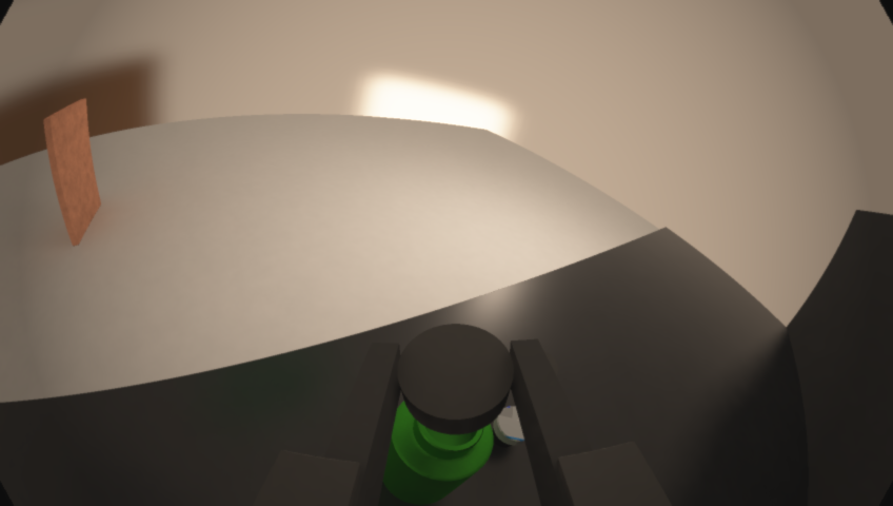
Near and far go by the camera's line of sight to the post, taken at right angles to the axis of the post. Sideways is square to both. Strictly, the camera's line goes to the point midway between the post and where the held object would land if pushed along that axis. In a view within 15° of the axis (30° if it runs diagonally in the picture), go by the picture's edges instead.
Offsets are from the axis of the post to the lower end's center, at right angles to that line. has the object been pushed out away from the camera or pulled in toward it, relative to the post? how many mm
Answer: pulled in toward the camera, 11.3 mm
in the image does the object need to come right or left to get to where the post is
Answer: right
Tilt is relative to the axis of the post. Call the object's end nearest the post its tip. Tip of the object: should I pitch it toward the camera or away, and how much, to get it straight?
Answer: Toward, 9°
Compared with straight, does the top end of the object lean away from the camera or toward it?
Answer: toward
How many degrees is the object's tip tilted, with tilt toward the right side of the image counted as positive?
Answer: 13°
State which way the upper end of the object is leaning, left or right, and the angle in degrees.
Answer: Left, 13 degrees
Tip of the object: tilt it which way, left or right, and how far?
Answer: 13° to the left
